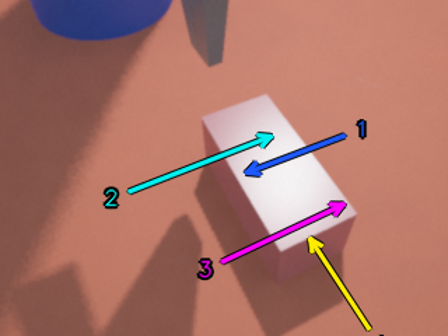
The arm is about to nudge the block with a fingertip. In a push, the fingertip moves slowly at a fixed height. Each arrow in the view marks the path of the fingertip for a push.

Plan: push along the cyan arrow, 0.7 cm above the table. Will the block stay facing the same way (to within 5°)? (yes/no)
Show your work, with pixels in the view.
The push goes from (129, 191) to (270, 136).
In the view, it goes mostly right.
The center of mass is at (270, 182). Projected to the push's height, it's at (270, 191).
The push's line passes above the center of mass.
Pushing right, above the center of mass, turns it clockwise.
Answer: no
